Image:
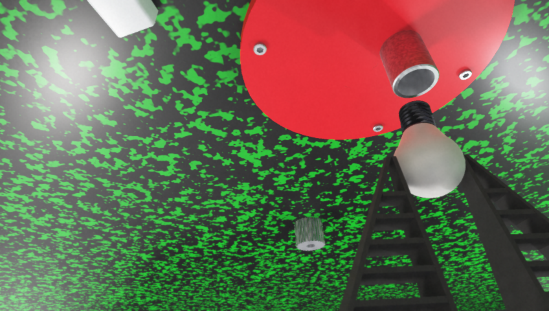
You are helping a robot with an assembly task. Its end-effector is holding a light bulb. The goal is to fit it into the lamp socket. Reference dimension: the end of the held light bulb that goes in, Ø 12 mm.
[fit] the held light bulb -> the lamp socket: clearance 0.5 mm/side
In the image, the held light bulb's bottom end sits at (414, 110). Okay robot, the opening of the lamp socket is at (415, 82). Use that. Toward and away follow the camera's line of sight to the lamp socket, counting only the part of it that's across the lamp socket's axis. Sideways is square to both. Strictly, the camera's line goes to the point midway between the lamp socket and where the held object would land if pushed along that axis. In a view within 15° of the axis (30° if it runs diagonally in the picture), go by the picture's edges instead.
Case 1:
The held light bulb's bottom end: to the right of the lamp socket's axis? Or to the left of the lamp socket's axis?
left

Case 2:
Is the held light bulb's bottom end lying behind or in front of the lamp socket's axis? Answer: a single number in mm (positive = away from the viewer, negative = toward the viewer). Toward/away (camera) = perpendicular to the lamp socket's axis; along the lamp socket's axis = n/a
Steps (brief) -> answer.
Leading end at (414, 110), lamp socket at (415, 82)
Gap along the axis ≈ 2.9 mm
Pushed straight in, it lands at (411, 105)
Its miss has a component of 19.0 px away from the viewer
Scale that way ≈ 1.67 px/mm
Offset = 19.0 / 1.67 = 11.4 mm
Answer: 11.4

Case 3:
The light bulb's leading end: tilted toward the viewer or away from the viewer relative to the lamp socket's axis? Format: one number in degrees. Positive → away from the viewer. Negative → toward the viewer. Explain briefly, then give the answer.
Leading end at (414, 110)
30 mm back along its center line: (429, 174)
If it were straight, that would be at (440, 176)
The difference has a component of 3.8 px toward the viewer
At about 1.37 px/mm, that's 3.8 / 1.37 = 2.8 mm
Its tail end leans asin(2.8 / 30) = 5° that way, so its leading end points away from the viewer
Answer: 5

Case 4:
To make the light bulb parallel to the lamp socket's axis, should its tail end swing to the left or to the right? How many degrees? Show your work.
Leading end at (414, 110)
30 mm back along its center line: (429, 174)
If it were straight, that would be at (440, 176)
The difference has a component of 9.7 px to the left
At about 3.25 px/mm, that's 9.7 / 3.25 = 3.0 mm
Its tail end leans asin(3.0 / 30) = 6° that way, so its leading end points to the right
Answer: right, 6°
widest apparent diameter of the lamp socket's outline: 39 px
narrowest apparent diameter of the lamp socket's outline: 23 px
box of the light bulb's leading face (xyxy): [398, 99, 430, 120]
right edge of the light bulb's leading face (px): (429, 105)
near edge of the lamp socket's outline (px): (411, 71)
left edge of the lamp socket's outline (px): (398, 90)
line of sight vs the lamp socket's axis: 49°
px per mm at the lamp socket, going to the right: 3.0
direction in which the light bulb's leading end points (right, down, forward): [0.09, -0.80, 0.60]
